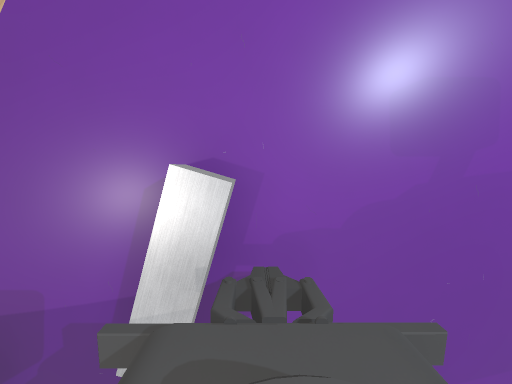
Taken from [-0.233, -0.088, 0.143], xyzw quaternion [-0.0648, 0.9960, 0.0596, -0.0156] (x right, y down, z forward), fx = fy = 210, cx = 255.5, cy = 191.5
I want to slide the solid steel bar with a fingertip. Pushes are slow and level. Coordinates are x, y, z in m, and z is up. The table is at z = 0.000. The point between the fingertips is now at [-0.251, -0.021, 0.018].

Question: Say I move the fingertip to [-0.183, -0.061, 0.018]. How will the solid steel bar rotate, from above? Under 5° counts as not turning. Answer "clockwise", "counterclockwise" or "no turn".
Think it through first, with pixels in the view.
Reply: The push goes from [265, 276] to [160, 201].
In the view, it goes mostly left.
The center of mass is at [179, 271].
The push's line passes above the center of mass.
Pushing left, above the center of mass, turns it counterclockwise.
Answer: counterclockwise

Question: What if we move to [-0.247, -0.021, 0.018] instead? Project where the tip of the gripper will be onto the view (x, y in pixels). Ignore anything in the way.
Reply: [258, 275]

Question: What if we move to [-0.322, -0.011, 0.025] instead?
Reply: [378, 311]

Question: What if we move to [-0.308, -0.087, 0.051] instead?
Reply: [415, 192]
